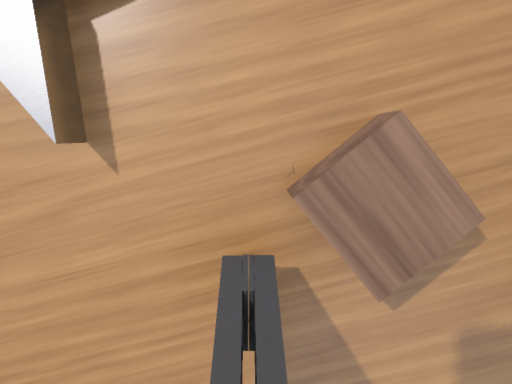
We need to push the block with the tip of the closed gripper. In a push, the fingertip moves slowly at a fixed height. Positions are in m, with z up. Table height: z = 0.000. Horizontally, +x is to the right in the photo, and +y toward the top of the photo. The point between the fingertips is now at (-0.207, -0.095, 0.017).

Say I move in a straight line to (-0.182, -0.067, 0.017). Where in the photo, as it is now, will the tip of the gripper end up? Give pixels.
(325, 198)

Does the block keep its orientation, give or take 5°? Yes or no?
No

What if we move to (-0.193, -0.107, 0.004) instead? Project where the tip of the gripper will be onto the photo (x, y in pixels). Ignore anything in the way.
(287, 301)
